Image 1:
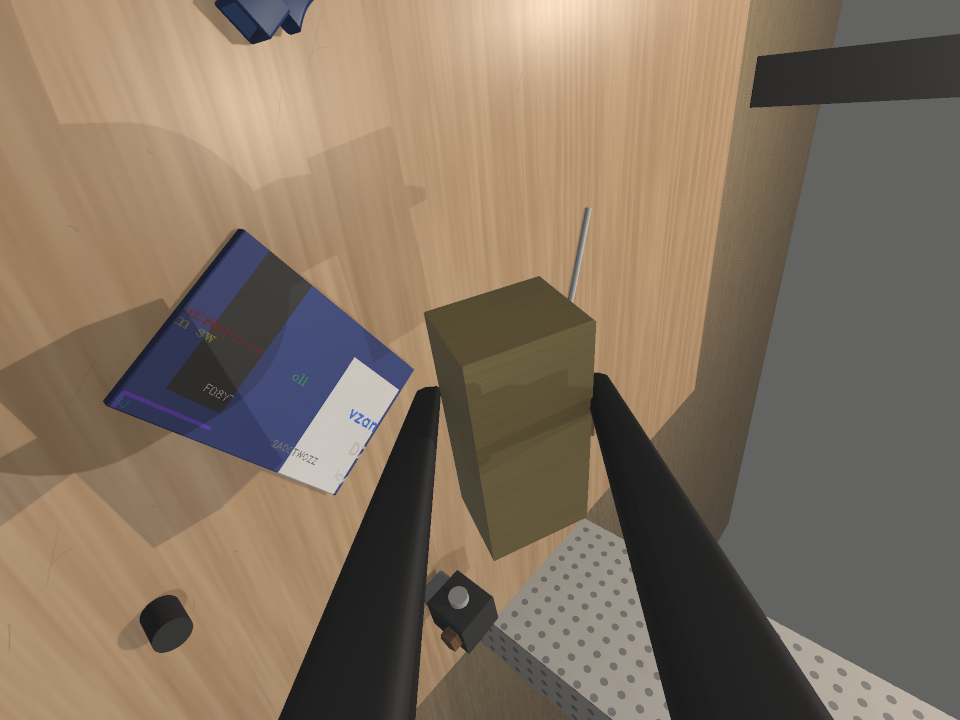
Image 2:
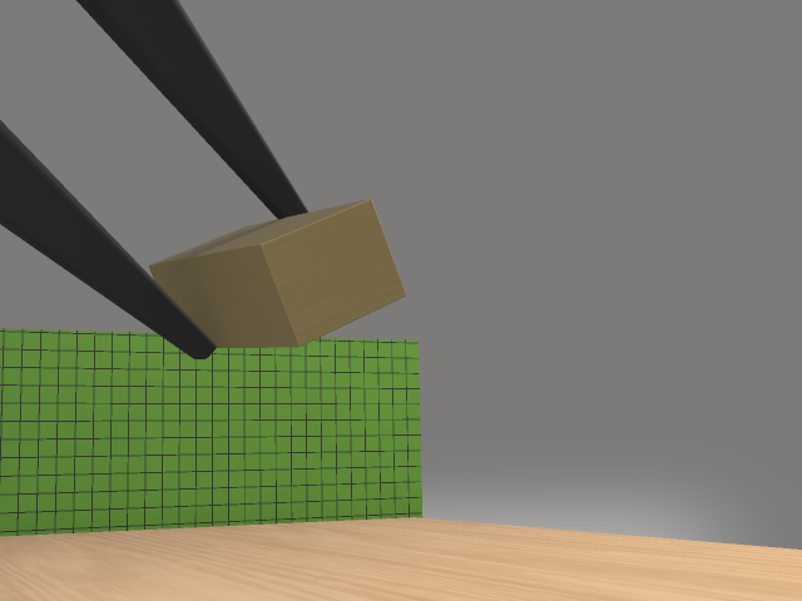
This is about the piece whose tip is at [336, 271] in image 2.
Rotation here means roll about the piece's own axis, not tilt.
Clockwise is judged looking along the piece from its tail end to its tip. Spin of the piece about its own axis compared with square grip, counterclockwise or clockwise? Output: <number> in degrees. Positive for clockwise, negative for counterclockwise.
-23

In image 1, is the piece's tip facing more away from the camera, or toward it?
away

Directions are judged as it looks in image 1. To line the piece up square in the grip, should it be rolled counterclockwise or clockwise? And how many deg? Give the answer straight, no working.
23° clockwise
